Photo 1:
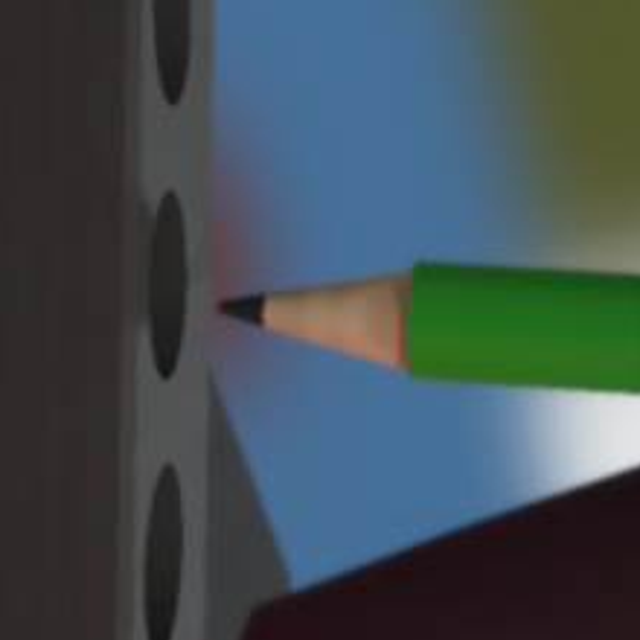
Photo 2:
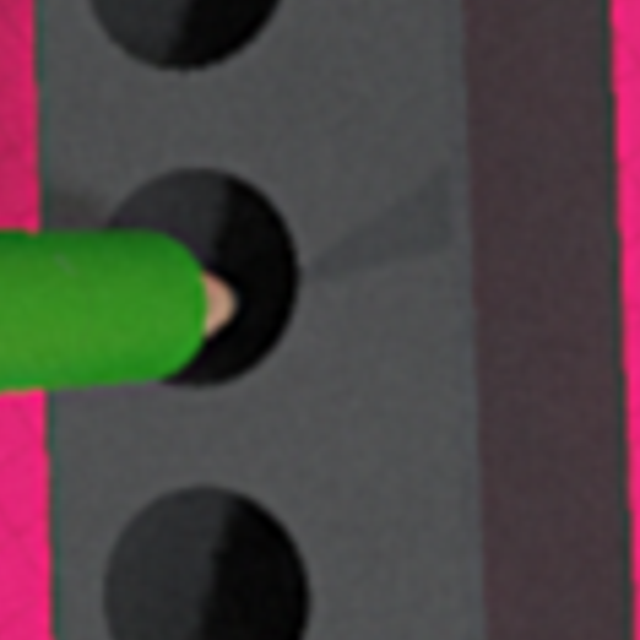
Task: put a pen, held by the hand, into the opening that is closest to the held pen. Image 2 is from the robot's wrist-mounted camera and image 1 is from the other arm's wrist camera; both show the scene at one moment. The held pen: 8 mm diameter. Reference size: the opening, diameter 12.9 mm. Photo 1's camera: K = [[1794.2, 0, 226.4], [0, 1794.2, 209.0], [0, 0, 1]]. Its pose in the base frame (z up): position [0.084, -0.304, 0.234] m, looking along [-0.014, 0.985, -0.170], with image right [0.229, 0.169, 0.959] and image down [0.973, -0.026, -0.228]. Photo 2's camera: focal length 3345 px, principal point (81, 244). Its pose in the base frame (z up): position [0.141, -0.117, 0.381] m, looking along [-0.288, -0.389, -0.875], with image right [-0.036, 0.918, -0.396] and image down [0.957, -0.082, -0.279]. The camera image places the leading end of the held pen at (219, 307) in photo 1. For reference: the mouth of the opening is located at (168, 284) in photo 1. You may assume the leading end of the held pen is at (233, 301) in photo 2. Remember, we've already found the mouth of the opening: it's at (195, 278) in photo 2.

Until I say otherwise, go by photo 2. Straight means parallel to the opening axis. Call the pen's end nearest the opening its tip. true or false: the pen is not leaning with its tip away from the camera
true

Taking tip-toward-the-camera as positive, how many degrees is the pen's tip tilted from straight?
1.5 degrees

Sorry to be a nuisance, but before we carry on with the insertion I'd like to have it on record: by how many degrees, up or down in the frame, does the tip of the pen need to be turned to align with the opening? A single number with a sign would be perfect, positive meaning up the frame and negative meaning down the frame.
-2.3°

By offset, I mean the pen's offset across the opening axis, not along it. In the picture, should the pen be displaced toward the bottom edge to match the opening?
No

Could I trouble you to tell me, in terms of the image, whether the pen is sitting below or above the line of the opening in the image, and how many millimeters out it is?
Below, 1.2 mm

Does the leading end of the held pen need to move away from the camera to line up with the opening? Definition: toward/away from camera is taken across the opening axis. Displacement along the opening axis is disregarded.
yes
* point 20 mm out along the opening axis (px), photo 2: (57, 266)
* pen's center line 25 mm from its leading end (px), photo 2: (44, 309)
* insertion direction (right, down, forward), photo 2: [0.39, 0.04, 0.92]
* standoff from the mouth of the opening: 2.9 mm
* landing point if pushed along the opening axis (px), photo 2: (250, 303)
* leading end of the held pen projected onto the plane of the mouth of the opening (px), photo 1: (178, 306)
